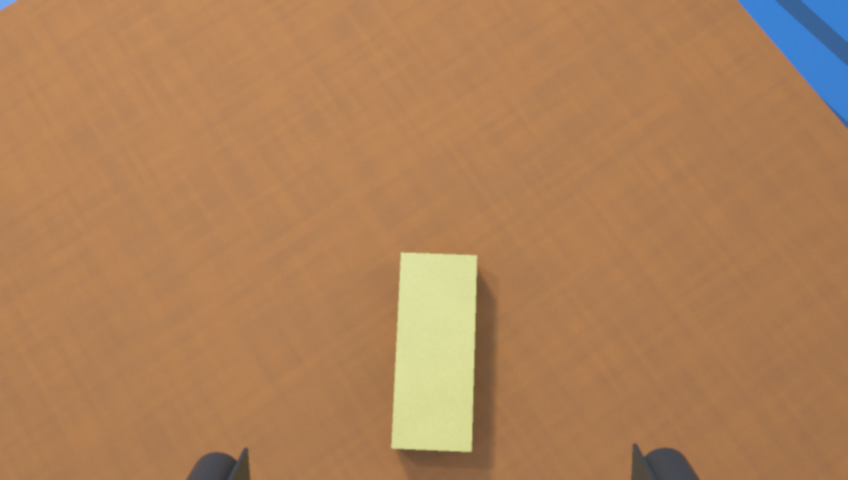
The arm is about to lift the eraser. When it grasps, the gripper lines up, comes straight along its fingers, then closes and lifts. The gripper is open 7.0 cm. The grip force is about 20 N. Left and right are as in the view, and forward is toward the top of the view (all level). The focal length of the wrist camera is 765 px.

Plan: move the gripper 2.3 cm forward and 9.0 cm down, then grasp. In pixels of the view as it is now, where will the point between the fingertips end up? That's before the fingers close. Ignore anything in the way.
(437, 371)

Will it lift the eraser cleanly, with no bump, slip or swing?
Yes.
